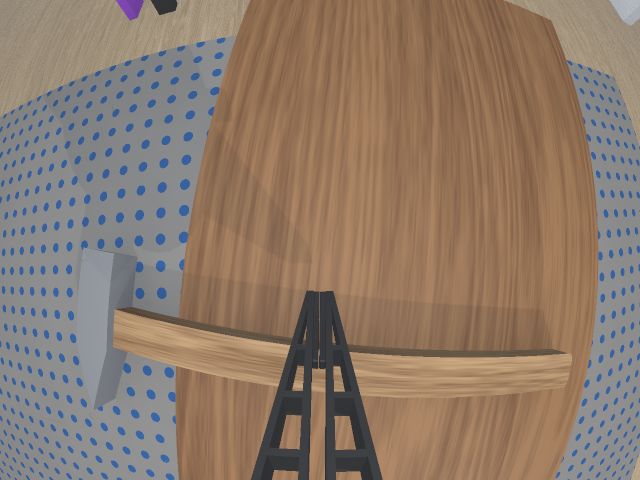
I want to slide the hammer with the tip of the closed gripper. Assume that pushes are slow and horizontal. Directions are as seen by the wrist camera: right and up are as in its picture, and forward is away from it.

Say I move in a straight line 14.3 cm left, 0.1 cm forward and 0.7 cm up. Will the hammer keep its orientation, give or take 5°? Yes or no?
No
